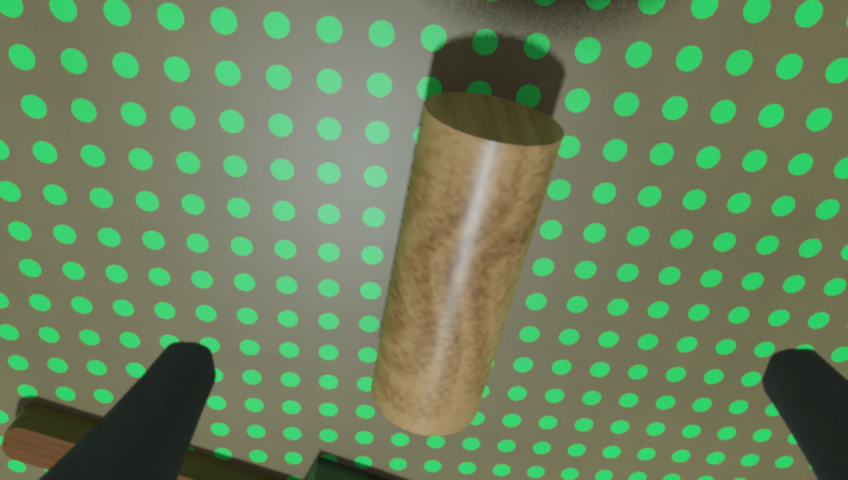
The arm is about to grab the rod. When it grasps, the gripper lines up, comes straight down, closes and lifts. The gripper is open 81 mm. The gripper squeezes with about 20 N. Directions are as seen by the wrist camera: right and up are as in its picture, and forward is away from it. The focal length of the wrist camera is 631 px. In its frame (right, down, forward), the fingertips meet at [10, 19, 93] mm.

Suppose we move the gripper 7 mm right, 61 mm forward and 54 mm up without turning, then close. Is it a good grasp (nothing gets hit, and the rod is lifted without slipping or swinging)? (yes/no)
no

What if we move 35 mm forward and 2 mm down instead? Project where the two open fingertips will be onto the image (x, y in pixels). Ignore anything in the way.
[271, 340] and [671, 344]

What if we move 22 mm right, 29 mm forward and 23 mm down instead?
[376, 455] and [797, 459]

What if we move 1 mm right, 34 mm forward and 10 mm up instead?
[275, 277] and [677, 282]
